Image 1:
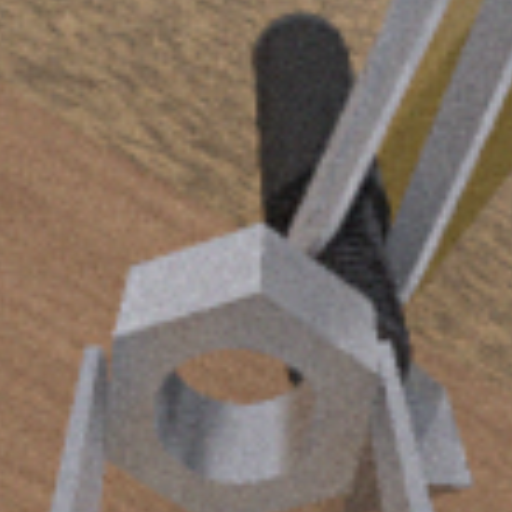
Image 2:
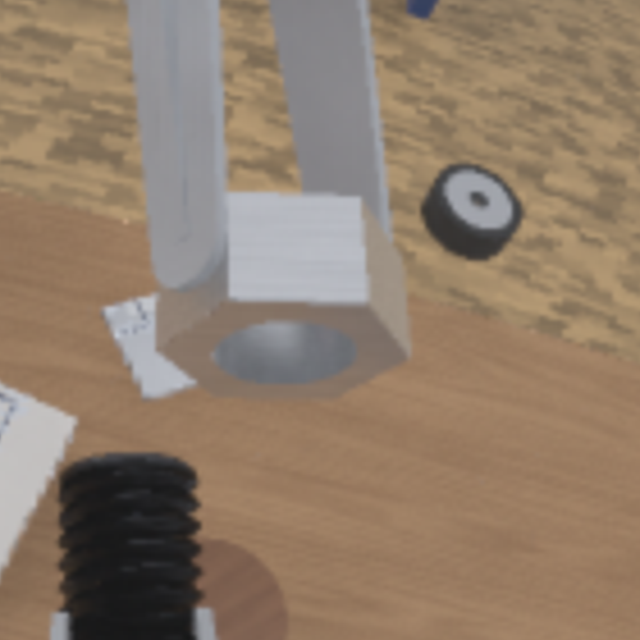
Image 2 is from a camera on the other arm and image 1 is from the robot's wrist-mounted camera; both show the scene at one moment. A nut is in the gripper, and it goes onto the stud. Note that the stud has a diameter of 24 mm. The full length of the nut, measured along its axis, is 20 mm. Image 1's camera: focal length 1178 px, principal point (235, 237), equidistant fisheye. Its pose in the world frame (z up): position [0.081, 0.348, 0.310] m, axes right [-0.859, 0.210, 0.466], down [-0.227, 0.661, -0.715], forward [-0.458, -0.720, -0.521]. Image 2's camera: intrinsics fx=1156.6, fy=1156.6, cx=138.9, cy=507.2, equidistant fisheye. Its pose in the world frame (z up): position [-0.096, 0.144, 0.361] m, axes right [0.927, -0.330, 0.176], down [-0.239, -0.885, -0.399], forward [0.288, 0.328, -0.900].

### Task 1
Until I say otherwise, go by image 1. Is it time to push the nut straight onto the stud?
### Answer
No. Tilt the nut's back end 3° right, pivoting on its leading end. Shift the nut 18.2 mm right and 20.9 mm to the far side. Then guide it straight on.
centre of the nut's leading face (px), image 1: (241, 342)
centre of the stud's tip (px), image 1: (350, 365)
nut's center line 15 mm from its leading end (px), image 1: (237, 397)
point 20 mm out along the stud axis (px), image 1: (360, 432)
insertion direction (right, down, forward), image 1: [-0.01, -0.49, 0.87]
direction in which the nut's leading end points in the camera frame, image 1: [0.04, -0.47, 0.88]
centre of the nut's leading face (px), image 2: (285, 355)
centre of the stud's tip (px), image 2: (127, 474)
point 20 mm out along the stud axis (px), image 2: (124, 363)
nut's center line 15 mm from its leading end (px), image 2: (282, 279)
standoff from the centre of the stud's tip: 19.9 mm
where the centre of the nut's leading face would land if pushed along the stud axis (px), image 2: (294, 464)
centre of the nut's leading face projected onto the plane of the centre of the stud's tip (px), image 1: (240, 278)
